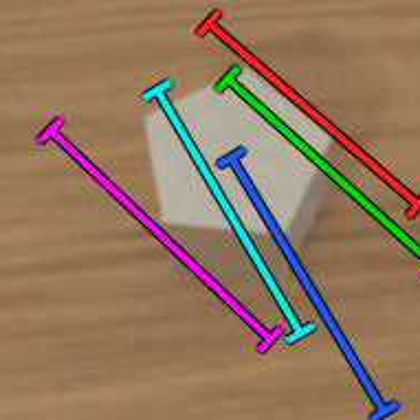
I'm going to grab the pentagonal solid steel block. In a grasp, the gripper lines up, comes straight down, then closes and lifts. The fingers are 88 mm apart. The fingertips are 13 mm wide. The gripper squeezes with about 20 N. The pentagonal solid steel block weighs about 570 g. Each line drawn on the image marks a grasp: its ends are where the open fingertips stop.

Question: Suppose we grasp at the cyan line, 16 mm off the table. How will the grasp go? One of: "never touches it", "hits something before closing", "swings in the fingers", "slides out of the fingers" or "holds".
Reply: holds
